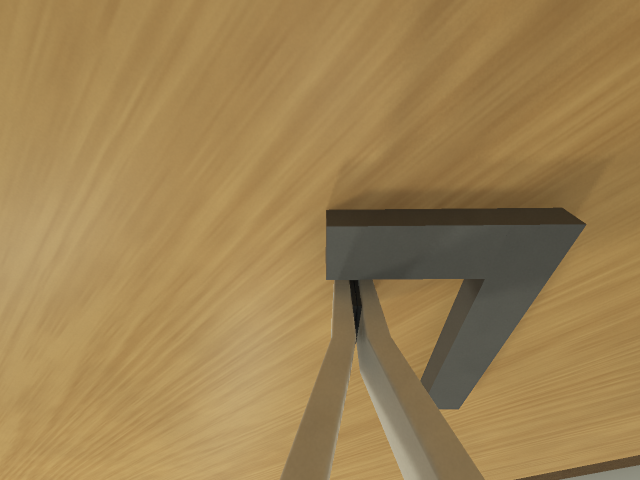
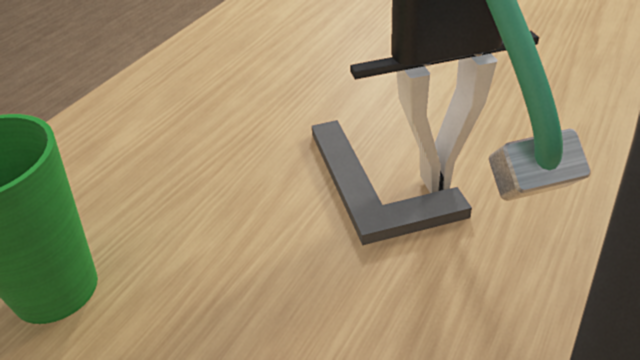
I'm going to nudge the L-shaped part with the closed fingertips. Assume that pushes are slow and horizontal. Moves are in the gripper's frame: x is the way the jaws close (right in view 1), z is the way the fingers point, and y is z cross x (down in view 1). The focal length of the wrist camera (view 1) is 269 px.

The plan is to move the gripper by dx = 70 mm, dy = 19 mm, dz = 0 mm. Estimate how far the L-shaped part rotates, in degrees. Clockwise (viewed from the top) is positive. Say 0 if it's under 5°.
0
